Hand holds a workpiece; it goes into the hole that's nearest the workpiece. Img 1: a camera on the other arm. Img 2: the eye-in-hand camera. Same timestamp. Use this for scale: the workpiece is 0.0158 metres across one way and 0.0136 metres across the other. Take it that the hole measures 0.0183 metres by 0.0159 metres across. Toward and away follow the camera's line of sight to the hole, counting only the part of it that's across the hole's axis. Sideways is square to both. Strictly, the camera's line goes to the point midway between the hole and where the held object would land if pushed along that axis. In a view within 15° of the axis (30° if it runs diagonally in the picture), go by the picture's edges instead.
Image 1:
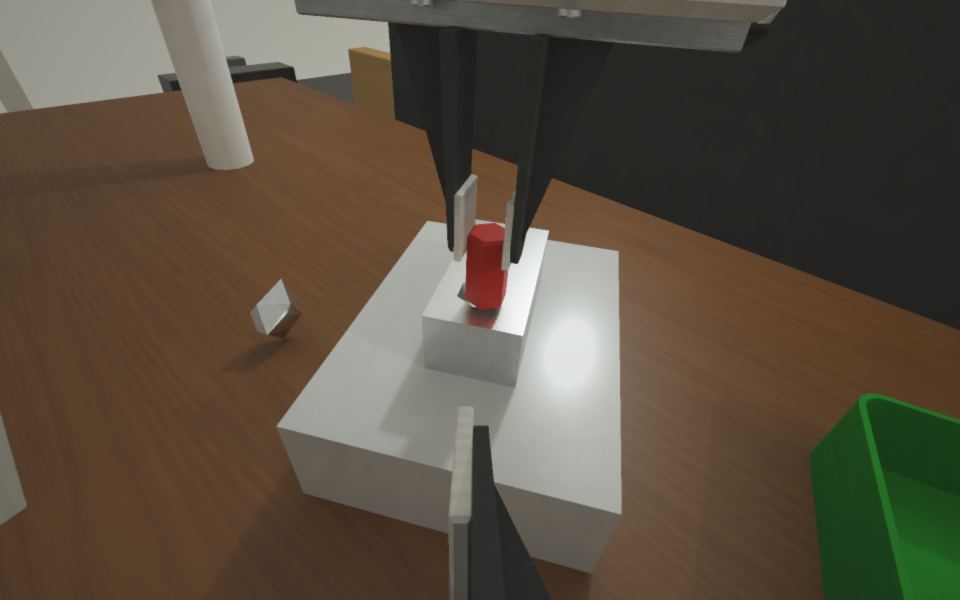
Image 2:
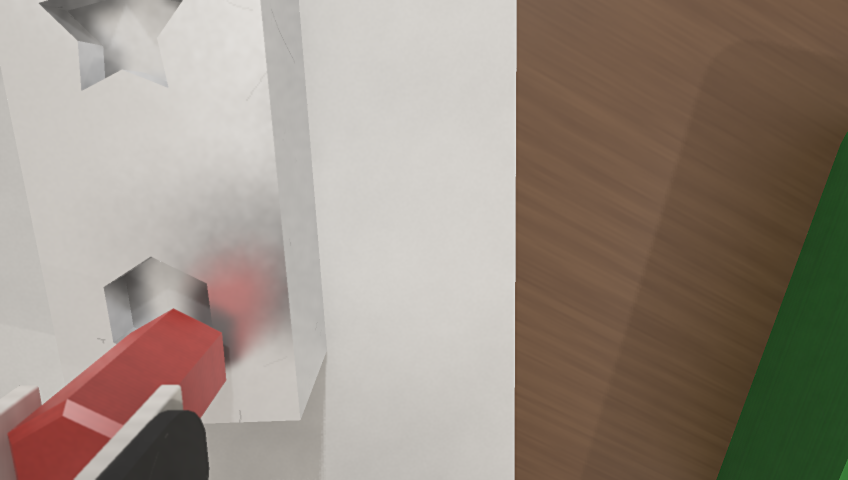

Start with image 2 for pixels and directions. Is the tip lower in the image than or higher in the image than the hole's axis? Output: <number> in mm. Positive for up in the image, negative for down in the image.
-7
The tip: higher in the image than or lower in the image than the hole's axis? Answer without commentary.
Lower
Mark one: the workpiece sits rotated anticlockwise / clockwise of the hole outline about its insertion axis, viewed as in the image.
clockwise
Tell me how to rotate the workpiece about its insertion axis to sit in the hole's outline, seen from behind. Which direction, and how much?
Counterclockwise, 2 degrees
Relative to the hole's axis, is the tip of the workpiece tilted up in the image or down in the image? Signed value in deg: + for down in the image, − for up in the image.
-1
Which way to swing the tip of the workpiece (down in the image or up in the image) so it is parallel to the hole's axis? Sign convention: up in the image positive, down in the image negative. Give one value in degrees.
-1
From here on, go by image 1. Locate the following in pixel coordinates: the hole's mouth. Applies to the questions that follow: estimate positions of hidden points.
(479, 292)
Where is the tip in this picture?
(485, 298)
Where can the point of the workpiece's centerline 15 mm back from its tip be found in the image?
(487, 265)
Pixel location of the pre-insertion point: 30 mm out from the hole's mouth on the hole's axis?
(483, 224)
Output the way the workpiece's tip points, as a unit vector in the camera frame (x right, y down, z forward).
[-0.04, 0.78, 0.63]
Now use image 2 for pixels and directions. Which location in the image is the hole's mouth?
(159, 313)
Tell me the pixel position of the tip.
(181, 353)
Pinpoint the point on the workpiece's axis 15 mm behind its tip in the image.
(134, 404)
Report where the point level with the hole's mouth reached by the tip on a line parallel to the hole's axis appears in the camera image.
(187, 347)
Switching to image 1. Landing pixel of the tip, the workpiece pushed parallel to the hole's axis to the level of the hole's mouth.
(485, 303)
